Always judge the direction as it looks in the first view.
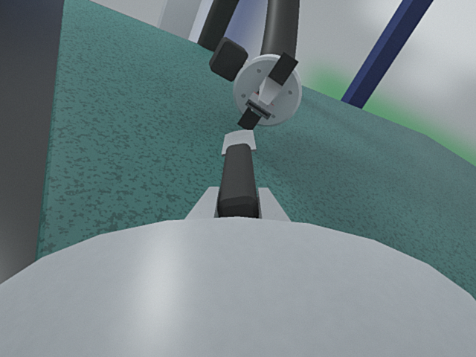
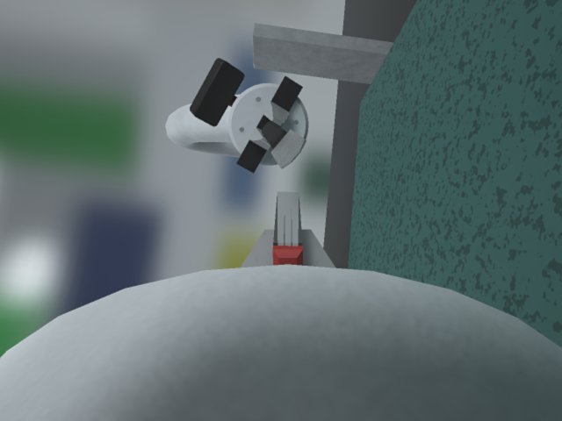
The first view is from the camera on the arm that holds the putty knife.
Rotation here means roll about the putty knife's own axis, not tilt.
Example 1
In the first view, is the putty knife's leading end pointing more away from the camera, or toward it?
Away

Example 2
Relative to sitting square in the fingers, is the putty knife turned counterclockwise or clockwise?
Counterclockwise

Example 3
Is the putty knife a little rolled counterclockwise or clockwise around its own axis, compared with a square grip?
Counterclockwise
